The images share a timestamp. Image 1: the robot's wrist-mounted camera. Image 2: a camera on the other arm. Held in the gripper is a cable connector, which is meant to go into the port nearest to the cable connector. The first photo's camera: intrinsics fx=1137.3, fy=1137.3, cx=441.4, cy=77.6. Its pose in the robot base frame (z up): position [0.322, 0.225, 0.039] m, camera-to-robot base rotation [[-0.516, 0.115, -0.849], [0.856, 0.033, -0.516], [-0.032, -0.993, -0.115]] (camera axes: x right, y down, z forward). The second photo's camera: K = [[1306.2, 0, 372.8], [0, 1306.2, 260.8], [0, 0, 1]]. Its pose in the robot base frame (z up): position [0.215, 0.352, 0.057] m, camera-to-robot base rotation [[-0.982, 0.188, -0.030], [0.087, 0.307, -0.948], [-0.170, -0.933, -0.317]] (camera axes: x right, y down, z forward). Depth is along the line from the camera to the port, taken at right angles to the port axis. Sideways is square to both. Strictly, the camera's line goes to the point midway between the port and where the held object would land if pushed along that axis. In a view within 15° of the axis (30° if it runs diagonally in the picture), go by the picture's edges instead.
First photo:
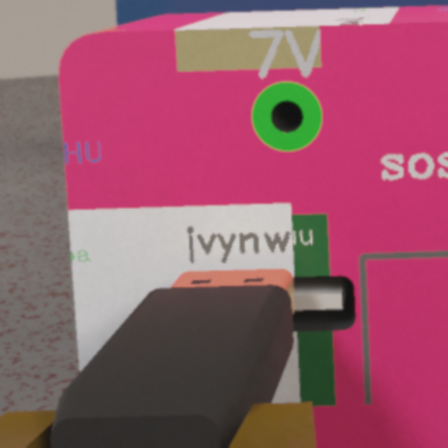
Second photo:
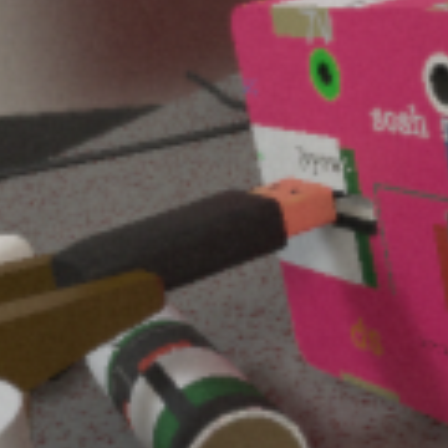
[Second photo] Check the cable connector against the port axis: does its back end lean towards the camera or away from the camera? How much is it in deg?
0°

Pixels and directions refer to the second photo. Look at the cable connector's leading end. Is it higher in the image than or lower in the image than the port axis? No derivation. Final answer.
higher

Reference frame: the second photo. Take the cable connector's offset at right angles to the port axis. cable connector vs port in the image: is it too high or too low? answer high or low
high

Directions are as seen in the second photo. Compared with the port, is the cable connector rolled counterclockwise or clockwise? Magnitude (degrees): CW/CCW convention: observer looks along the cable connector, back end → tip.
0°

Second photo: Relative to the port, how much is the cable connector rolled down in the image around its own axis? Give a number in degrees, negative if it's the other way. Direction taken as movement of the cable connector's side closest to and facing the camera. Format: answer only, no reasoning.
0

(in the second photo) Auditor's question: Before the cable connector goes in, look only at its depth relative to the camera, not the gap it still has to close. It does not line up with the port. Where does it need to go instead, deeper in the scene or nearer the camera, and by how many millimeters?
Nearer the camera, 5.9 mm

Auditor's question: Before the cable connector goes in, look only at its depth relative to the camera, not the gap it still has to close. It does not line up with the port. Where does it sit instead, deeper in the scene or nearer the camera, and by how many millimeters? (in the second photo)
Deeper in the scene, 5.9 mm
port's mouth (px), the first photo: (296, 304)
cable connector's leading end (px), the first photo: (236, 294)
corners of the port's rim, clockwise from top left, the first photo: (235, 278), (354, 274), (356, 330), (238, 333)
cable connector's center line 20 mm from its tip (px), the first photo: (202, 350)
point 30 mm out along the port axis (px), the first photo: (259, 396)
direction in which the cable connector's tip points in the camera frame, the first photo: [0.01, -0.11, 0.99]
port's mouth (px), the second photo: (350, 212)
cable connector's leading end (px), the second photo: (312, 198)
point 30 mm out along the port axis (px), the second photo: (201, 267)
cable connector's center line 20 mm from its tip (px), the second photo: (214, 233)
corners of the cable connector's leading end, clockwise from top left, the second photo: (287, 175), (331, 185), (338, 221), (294, 210)
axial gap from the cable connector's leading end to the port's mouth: 0.28 cm
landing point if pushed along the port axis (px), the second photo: (325, 193)
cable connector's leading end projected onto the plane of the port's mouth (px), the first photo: (240, 287)

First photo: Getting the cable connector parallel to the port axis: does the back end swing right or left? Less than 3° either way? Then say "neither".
neither
